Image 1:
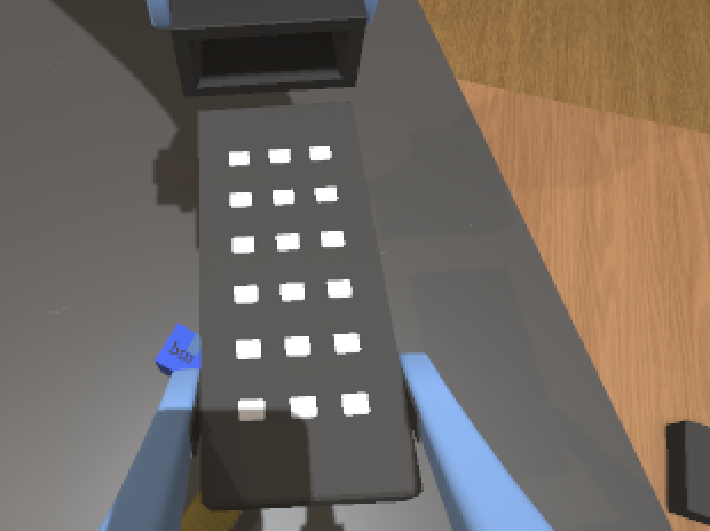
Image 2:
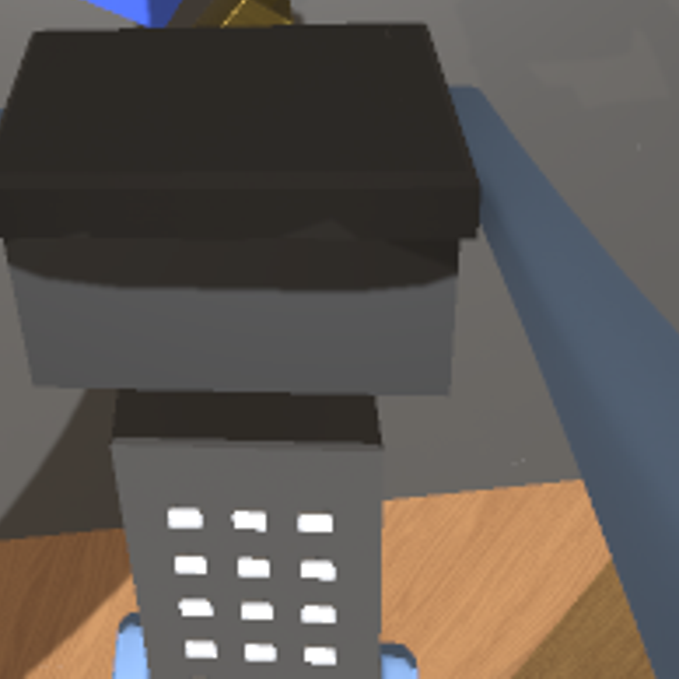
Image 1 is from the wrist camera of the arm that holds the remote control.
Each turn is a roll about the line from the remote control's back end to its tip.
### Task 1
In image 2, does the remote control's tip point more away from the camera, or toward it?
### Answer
Toward
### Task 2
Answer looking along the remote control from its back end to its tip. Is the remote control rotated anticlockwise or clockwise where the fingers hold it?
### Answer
Clockwise
